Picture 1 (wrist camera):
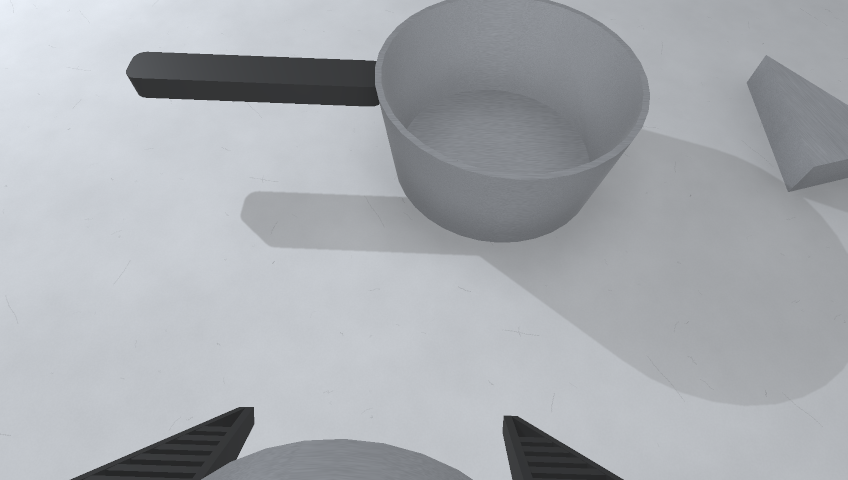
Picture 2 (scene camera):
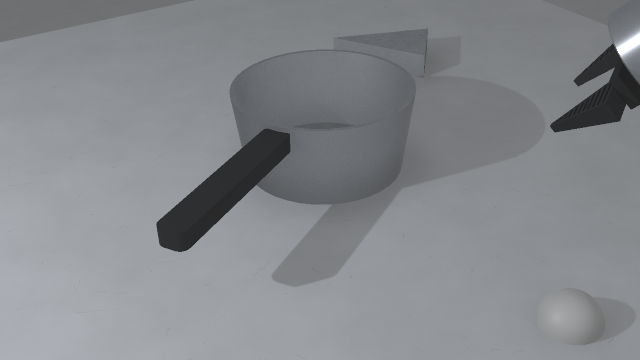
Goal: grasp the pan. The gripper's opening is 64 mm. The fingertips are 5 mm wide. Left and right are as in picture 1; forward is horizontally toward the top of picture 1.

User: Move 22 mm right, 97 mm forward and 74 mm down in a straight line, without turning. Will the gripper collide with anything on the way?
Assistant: No.
